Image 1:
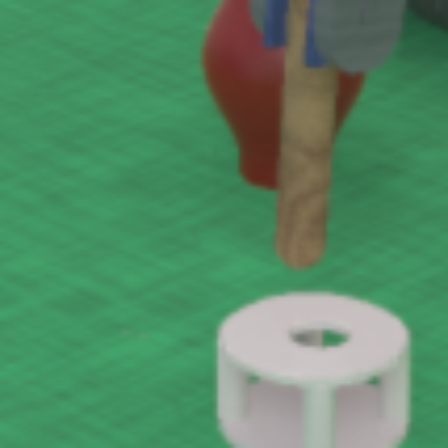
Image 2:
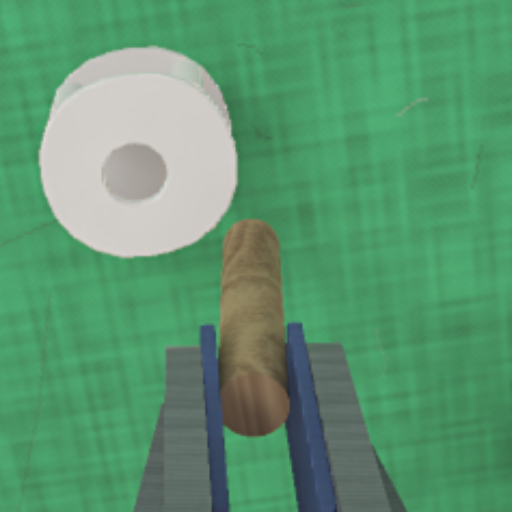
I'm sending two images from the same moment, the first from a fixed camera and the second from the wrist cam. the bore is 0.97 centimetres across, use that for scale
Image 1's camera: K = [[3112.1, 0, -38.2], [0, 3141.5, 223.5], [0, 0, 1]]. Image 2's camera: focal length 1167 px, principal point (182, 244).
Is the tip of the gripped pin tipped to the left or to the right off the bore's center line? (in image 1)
left
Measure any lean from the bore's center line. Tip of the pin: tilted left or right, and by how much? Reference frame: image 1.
Left by 3°
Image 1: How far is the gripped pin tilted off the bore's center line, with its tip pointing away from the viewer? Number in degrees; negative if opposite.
3
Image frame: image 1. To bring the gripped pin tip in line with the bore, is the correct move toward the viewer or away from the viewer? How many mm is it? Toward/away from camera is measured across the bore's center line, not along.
toward, 19 mm
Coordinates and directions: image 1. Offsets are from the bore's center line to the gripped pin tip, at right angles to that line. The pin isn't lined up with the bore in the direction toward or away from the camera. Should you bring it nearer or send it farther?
Nearer
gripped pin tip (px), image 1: (298, 265)
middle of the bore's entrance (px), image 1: (320, 333)
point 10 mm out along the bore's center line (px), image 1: (320, 275)
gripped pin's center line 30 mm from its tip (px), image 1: (309, 98)
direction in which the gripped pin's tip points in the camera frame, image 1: [-0.01, 0.89, 0.46]
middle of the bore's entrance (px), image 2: (135, 174)
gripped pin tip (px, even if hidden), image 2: (251, 235)
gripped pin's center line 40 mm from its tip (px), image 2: (252, 369)
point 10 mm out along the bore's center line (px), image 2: (134, 199)
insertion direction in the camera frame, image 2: [-0.02, -0.40, 0.92]
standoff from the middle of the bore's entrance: 3 mm
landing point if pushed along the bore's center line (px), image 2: (249, 228)
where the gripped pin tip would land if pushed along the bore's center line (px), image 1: (298, 280)
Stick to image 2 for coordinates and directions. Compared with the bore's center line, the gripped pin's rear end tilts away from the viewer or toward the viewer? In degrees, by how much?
0 degrees
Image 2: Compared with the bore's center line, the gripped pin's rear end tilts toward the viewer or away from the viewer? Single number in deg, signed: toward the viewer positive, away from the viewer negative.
0
